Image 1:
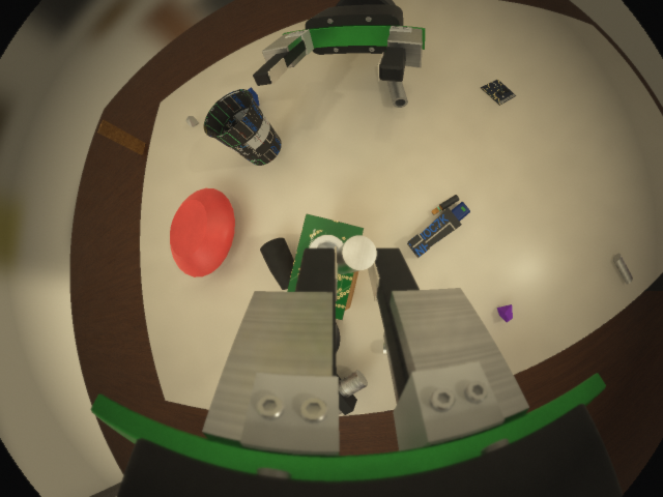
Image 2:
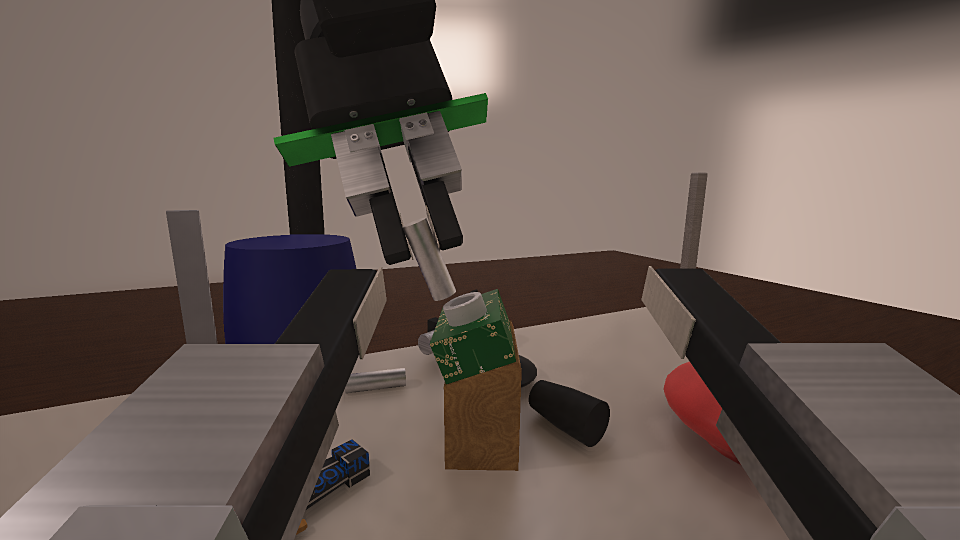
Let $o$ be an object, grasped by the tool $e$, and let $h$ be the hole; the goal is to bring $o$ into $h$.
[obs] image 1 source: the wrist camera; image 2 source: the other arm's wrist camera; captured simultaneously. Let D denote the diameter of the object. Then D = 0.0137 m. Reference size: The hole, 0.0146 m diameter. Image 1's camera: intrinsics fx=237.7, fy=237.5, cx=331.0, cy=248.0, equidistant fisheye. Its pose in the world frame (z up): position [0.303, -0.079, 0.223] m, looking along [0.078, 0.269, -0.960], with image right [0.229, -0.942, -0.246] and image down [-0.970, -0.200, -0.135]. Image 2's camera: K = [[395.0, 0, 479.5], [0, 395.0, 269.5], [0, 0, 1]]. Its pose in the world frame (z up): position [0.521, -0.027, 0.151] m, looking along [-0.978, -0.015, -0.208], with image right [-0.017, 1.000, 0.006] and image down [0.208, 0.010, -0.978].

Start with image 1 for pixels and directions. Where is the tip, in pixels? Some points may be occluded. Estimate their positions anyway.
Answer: (341, 262)
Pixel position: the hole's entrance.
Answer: (327, 253)
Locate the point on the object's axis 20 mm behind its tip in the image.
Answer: (348, 258)
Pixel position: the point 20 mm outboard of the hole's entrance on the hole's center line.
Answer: (330, 252)
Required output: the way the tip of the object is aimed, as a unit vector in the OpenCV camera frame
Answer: [-0.12, 0.14, 0.98]
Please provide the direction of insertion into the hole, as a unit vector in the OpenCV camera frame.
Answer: [-0.09, 0.06, 0.99]
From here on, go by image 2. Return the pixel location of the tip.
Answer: (444, 294)
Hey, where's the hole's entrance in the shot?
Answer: (461, 300)
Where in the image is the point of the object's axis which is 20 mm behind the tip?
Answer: (431, 262)
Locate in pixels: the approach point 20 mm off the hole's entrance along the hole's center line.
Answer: (448, 266)
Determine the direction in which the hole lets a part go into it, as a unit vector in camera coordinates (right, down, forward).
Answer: [0.34, 0.92, 0.19]
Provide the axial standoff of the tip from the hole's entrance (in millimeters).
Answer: 5.3 mm
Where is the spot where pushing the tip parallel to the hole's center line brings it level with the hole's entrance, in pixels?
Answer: (448, 303)
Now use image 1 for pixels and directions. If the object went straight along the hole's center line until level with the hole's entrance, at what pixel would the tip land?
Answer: (340, 262)
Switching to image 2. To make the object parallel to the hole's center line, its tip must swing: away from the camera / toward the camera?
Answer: Toward
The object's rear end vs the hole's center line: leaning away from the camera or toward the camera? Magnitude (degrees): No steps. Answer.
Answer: Toward, 5°
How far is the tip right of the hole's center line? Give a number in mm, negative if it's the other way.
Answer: -7.7
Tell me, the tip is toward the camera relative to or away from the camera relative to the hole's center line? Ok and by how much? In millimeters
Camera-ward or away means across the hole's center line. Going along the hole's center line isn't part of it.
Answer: Away, 4.6 mm
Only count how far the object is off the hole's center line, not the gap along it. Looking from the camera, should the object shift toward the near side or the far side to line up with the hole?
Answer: Near side
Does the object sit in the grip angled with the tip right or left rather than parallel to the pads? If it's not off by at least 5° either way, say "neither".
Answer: Right
